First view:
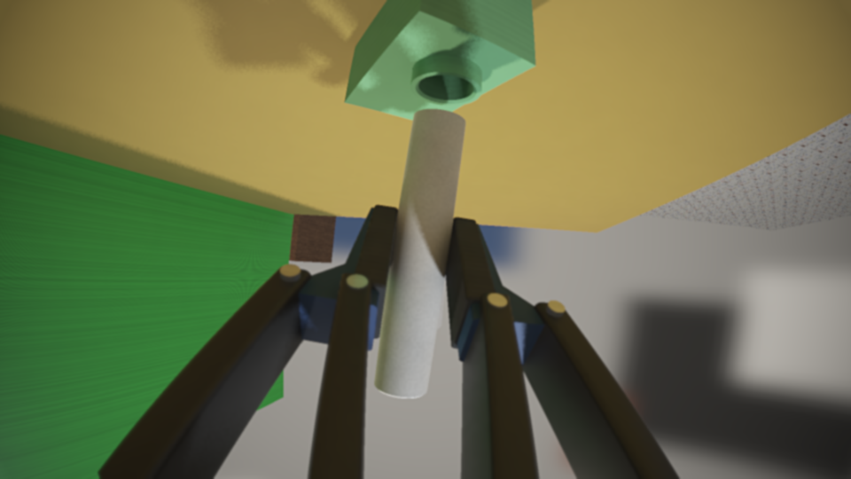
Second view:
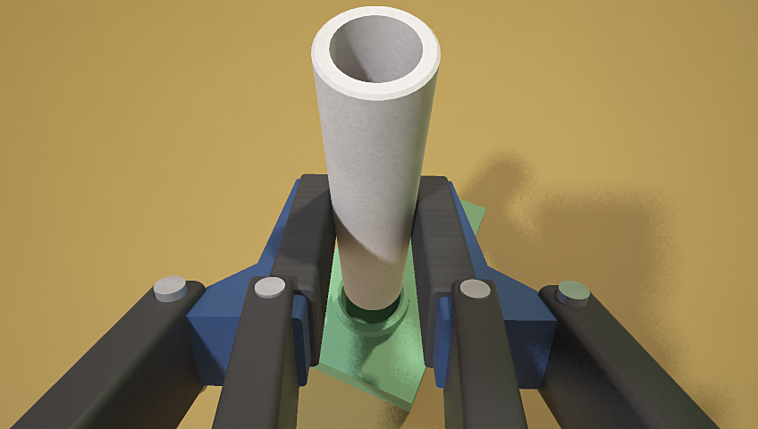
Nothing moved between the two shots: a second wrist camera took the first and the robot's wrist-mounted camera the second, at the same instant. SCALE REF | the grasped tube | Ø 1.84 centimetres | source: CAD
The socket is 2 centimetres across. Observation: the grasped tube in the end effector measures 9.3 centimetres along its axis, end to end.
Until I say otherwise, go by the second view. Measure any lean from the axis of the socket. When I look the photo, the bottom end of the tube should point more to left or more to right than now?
right
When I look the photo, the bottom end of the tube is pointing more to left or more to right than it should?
left
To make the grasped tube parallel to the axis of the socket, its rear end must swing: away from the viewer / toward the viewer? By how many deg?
1 degree toward
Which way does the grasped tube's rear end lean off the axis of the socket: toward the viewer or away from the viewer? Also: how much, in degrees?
1 degree away
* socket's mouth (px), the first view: (445, 90)
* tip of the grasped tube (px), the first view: (439, 119)
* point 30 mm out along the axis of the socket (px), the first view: (439, 169)
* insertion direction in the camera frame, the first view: [0.09, -0.99, 0.07]
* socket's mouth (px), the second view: (370, 293)
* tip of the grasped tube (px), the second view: (372, 281)
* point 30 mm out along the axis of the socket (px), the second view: (364, 260)
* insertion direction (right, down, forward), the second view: [0.04, 0.45, 0.89]
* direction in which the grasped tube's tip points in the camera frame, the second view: [-0.02, 0.47, 0.88]
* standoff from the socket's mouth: 12.1 mm
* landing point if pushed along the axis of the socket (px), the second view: (374, 293)
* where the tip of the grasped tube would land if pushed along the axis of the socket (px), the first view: (442, 89)
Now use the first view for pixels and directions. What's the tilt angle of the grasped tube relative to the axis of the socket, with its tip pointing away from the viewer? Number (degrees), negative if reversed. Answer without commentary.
-1
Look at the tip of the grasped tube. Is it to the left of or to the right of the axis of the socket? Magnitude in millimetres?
1.3 mm left
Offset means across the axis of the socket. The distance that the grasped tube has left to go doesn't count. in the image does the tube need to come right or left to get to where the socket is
right
